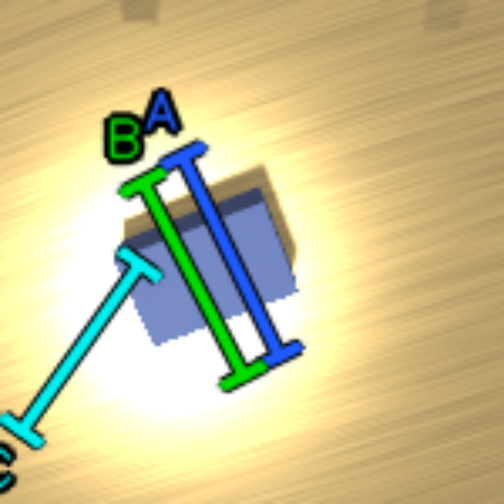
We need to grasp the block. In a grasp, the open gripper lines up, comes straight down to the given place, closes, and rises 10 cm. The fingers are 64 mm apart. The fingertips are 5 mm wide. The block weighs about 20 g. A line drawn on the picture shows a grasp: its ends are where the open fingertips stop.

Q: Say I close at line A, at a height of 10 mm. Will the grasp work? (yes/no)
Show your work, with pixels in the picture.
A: Open fingertips: (182, 156) and (279, 356)
Way in: clear.
The fingers overlap it by 9 mm from their tips.
Width at the pads: 26 mm
Once gripped, the pads press on it head-on.
Weight: about 20 g
Center of mass: (207, 266), 7 mm horizontally from the middle of where it's gripped
The pads can hold that.
Answer: yes
